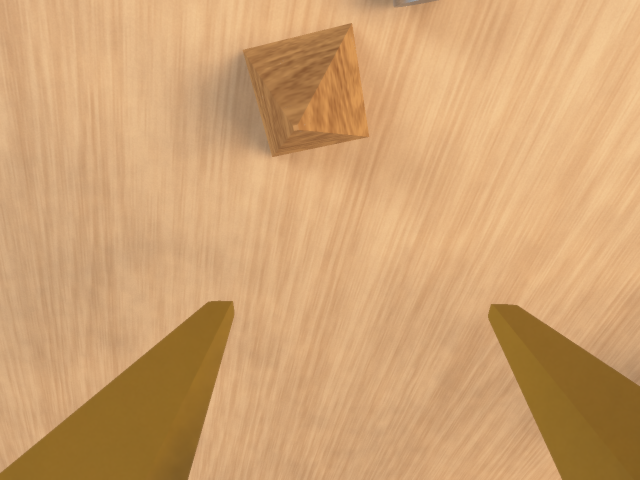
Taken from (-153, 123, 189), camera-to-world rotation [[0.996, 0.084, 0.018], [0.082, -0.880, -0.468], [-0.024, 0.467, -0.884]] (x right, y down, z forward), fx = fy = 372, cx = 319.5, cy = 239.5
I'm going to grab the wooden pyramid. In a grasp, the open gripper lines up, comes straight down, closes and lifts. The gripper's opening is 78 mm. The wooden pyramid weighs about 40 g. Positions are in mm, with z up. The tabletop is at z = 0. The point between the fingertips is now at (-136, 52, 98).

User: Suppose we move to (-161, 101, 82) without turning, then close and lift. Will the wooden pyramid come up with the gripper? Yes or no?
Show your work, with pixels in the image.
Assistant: Open fingertips: (156, 129) and (431, 130)
Their height above the table: 82 mm
Way in: clear.
Between the pads: nothing. They close 5 mm short of it.
Answer: No
